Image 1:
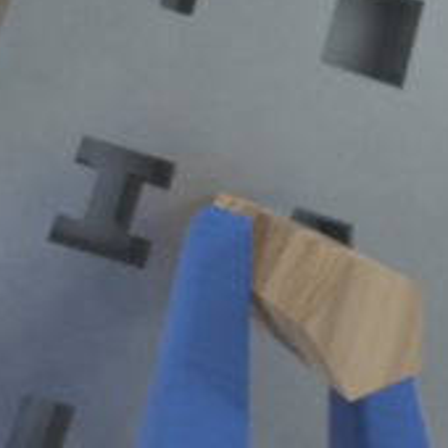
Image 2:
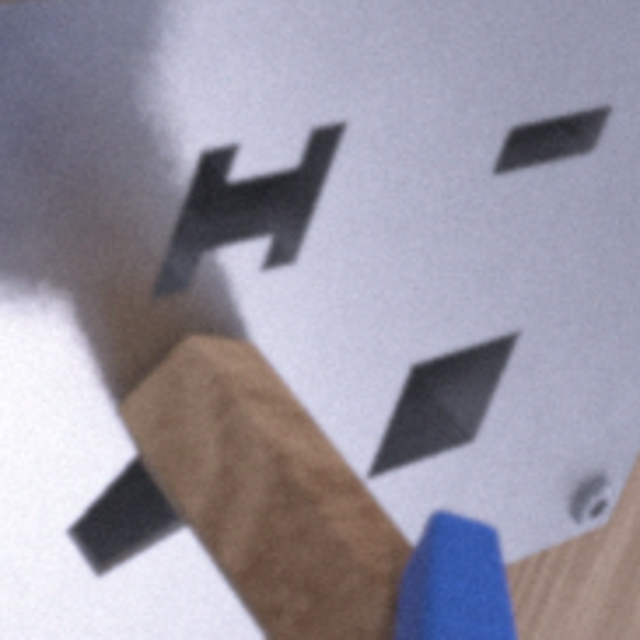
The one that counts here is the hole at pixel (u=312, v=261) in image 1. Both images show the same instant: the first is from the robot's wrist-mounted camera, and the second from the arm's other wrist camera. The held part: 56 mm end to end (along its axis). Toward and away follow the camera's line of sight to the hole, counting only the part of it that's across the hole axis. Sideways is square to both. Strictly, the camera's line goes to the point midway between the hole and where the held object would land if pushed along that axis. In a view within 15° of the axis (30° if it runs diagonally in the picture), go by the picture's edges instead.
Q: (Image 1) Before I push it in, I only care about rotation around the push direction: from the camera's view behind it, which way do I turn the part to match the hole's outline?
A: Counterclockwise
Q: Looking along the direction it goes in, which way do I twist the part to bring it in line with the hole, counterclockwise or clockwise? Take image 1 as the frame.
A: Twist it 2.8° counterclockwise.
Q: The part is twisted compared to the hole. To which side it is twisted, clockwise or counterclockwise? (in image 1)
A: Clockwise
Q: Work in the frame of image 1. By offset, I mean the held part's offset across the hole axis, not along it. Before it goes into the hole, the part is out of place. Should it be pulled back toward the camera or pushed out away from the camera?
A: Pushed out
